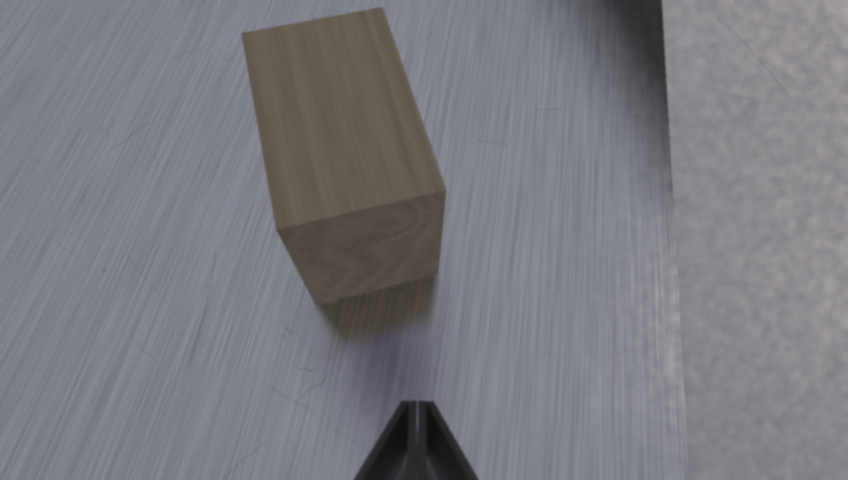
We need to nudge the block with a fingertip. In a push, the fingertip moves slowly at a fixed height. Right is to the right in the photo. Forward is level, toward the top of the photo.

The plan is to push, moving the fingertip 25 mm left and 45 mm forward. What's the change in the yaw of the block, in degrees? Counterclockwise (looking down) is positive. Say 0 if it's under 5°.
-12

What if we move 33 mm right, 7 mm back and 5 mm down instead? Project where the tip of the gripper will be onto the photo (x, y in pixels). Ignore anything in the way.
[581, 463]
